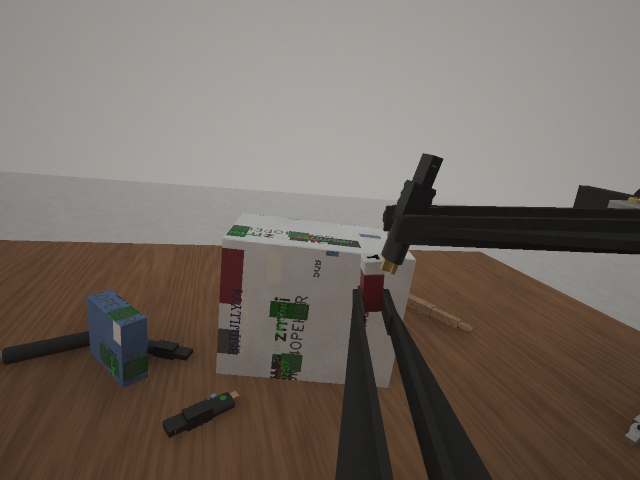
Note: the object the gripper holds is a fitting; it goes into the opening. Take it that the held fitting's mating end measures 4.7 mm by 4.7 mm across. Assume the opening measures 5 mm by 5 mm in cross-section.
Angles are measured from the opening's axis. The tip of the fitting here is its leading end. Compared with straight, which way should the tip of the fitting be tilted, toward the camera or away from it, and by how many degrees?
Away from the camera, 7°

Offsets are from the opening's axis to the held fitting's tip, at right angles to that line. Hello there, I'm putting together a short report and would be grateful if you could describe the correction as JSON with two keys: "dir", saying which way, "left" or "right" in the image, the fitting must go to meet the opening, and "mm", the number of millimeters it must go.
{"dir": "left", "mm": 5.5}

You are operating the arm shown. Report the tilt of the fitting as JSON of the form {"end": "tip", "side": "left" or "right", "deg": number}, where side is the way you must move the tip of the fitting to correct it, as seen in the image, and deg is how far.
{"end": "tip", "side": "right", "deg": 17}

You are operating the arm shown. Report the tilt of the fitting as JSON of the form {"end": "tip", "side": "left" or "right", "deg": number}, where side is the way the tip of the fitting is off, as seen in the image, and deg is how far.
{"end": "tip", "side": "left", "deg": 17}

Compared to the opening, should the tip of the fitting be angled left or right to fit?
Right.

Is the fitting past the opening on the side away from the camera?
No

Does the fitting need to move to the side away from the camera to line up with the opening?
Yes
